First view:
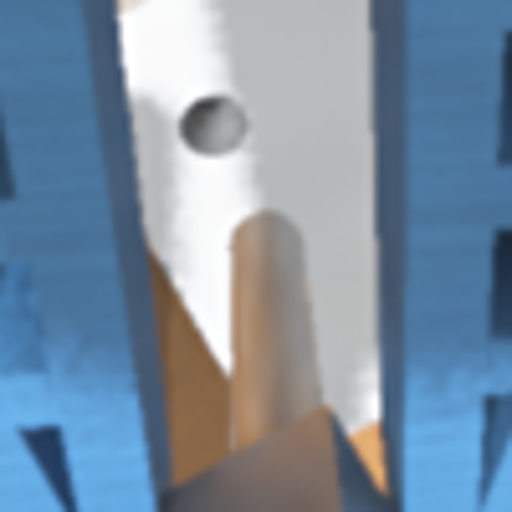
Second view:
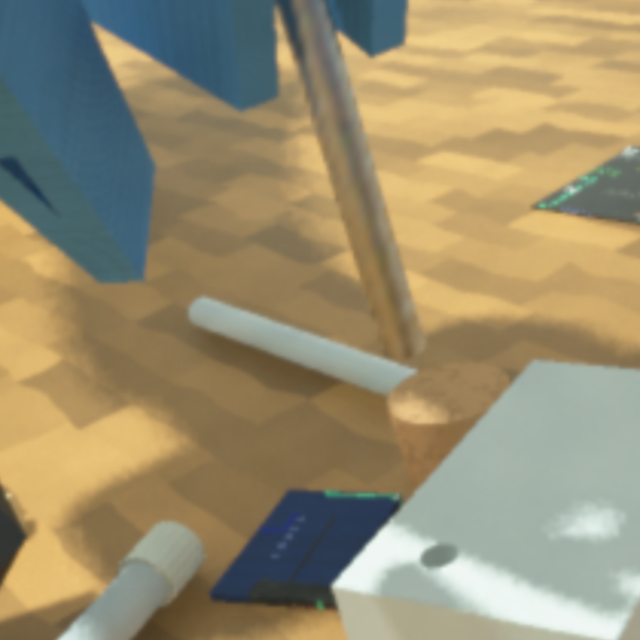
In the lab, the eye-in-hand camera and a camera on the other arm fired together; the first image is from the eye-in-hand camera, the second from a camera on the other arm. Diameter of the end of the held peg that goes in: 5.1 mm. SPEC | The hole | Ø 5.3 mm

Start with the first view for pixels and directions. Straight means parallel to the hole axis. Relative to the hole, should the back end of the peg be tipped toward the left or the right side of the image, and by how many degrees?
Toward the right side, 3.9 degrees
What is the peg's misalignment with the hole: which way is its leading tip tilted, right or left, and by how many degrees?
Right, 3.9 degrees
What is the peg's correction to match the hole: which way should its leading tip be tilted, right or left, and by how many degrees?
Left, 3.9 degrees
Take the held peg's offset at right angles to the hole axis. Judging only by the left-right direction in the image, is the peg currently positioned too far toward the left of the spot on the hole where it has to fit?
No
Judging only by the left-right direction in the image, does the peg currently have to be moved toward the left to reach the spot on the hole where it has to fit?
Yes
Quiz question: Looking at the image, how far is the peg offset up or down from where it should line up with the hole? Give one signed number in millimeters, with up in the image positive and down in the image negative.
-0.7 mm
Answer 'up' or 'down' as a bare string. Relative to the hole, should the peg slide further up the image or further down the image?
up
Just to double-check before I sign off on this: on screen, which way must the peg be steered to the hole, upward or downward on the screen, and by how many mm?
Upward, 0.7 mm
